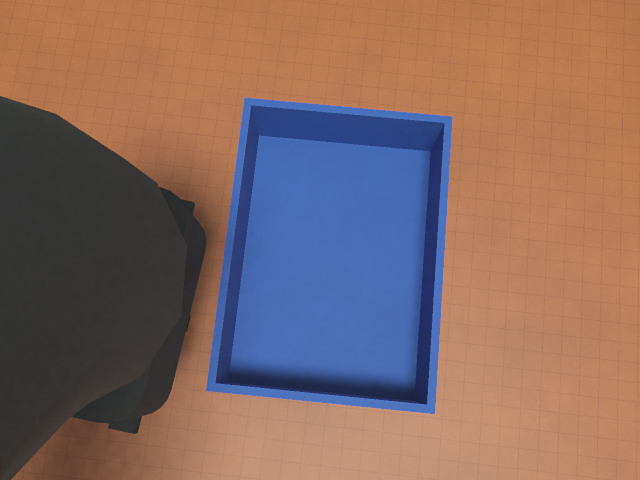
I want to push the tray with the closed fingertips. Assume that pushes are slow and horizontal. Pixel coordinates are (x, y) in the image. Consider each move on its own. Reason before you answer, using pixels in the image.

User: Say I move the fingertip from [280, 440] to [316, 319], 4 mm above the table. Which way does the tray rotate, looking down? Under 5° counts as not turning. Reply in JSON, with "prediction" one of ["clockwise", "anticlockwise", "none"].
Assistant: Center of mass: [333, 258]
Looking along the push, its line passes 1 mm right of the center of mass.
That leaves almost no lever to turn it.
Answer: {"prediction": "none"}

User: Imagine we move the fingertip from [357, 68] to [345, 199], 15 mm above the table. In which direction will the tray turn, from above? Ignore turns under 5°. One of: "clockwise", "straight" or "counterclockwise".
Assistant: Center of mass: [333, 258]
Looking along the push, its line passes 3 mm left of the center of mass.
That leaves almost no lever to turn it.
Answer: straight
